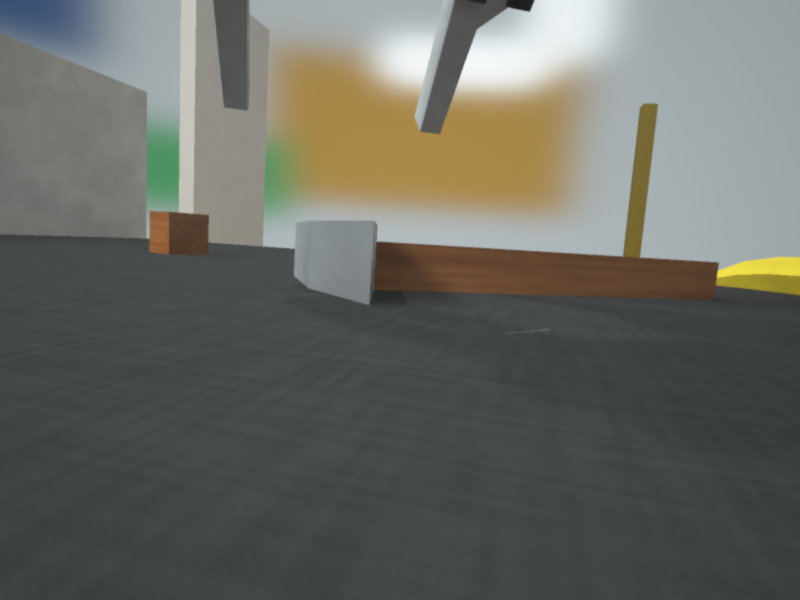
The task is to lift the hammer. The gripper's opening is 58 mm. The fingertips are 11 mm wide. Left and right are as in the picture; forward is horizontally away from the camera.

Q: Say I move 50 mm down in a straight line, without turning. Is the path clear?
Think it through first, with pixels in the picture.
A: Path of the gripper's tip: (336, 113) to (330, 258)
Height above the table: 59 mm to 9 mm
After 40 mm, a finger hits the hammer at (414, 244).
Answer: No
